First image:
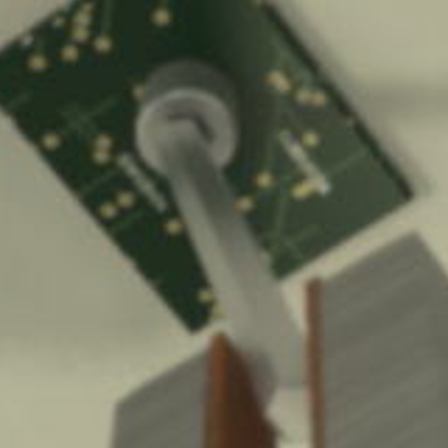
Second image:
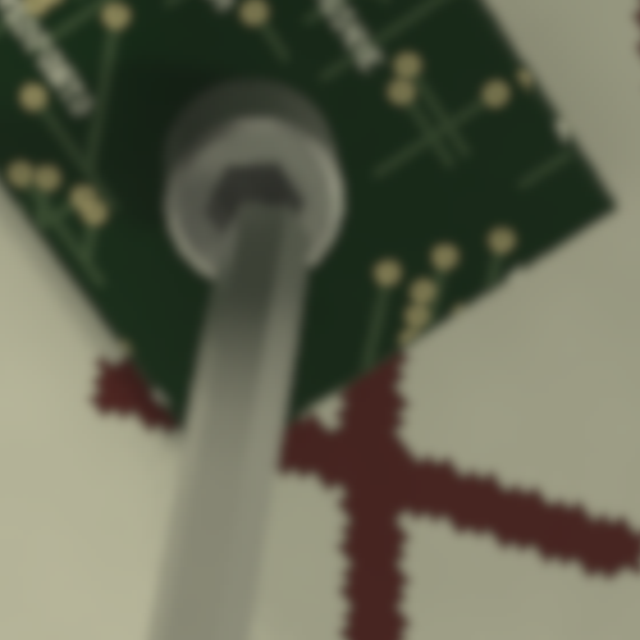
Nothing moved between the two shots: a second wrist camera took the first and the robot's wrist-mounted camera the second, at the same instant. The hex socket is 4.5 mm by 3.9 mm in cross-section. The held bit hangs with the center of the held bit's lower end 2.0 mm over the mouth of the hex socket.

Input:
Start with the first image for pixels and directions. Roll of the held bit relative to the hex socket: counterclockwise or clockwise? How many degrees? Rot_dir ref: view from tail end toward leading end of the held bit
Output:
clockwise, 2°
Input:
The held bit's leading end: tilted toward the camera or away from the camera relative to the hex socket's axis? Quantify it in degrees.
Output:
away, 13°
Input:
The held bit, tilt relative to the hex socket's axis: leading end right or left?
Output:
left
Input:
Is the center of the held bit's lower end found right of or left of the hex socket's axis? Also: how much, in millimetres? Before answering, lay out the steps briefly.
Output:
Leading end at [179, 141], hex socket at [186, 137]
Gap along the axis ≈ 2.0 mm
Pushed straight in, it lands at [180, 130]
Its miss has a component of 6.5 px left
Scale that way ≈ 12.97 px/mm
Offset = 6.5 / 12.97 = 0.5 mm
=> left, 0.5 mm
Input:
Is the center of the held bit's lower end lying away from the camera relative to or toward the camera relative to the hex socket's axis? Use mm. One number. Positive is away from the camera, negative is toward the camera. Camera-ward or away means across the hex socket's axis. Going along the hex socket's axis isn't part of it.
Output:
-0.6
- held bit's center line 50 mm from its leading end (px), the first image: [276, 355]
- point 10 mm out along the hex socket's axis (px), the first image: [183, 198]
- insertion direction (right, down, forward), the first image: [-0.02, -0.54, 0.84]
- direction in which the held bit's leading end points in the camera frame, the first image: [-0.15, -0.35, 0.92]
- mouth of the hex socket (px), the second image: [254, 206]
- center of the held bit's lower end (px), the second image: [267, 236]
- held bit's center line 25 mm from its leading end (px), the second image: [207, 581]
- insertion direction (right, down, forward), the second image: [-0.02, -0.54, 0.84]
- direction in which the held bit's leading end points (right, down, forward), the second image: [0.12, -0.70, 0.70]
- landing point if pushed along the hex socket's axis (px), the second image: [265, 220]
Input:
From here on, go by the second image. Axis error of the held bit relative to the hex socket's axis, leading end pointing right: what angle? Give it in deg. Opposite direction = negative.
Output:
10
